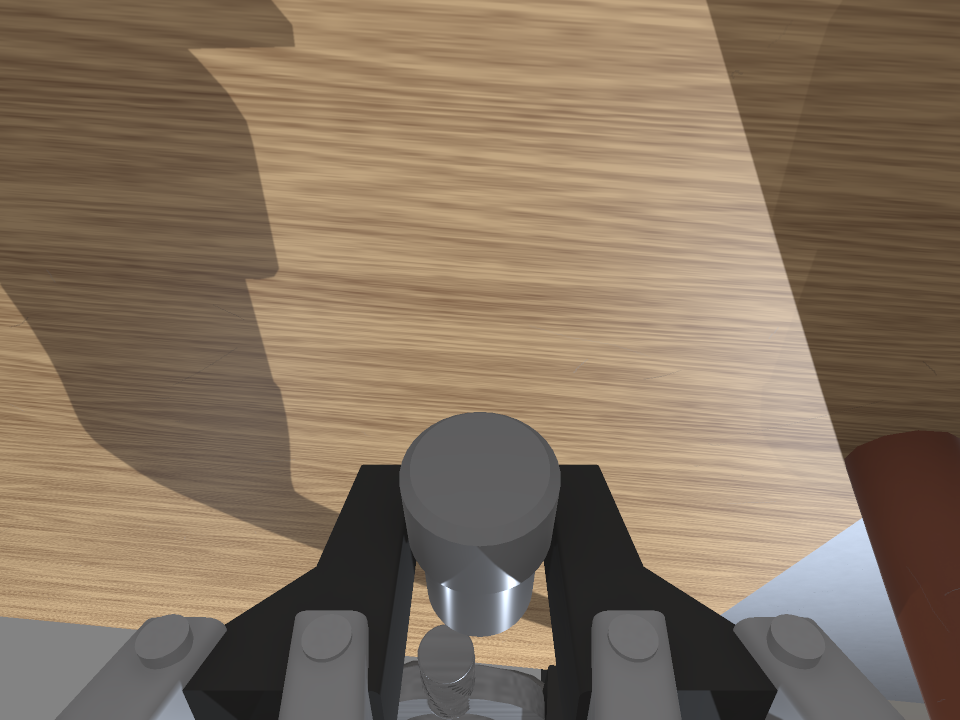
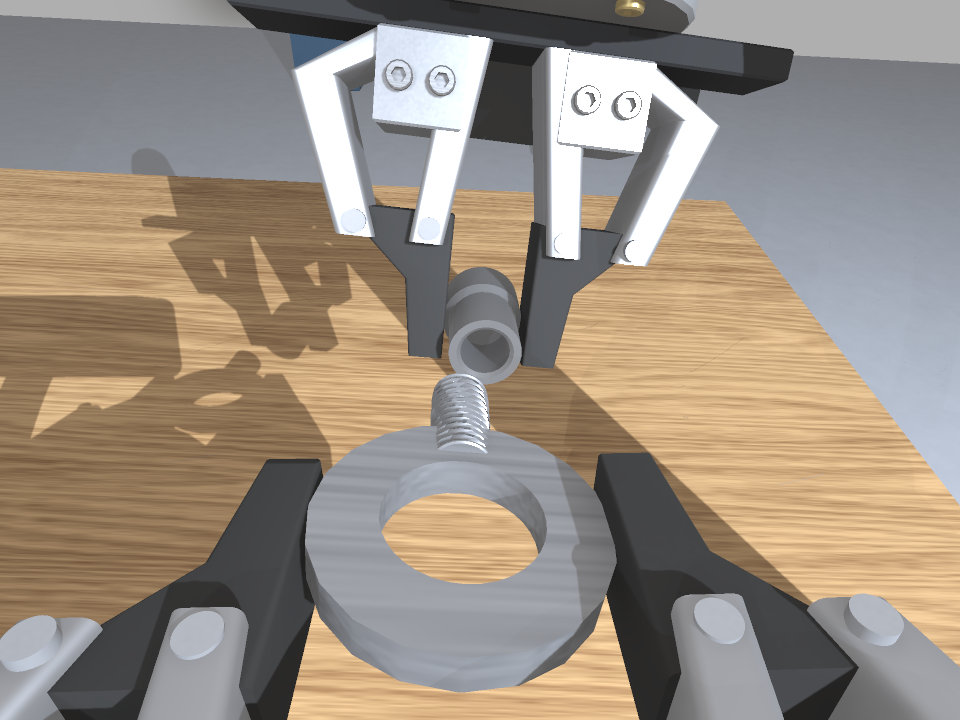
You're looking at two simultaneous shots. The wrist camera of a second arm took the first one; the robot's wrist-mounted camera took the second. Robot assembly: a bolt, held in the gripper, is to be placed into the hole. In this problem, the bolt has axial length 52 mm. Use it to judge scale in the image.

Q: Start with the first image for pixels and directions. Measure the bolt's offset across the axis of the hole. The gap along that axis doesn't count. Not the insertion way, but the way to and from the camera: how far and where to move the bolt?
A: 1.8 mm farther from the camera
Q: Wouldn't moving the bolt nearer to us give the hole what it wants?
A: No
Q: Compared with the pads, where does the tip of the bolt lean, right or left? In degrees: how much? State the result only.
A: 0°
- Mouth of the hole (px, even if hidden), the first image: (479, 582)
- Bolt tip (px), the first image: (445, 652)
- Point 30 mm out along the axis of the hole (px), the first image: (479, 658)
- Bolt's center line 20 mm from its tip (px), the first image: (450, 691)
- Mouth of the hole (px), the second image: (485, 353)
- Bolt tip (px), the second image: (459, 395)
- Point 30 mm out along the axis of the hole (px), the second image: (493, 439)
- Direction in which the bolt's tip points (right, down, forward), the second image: [-0.04, -0.49, 0.87]
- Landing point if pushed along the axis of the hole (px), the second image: (459, 341)
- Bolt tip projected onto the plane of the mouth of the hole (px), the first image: (440, 597)
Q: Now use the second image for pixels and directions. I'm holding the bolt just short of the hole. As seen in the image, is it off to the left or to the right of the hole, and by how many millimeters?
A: To the left, 5.3 mm
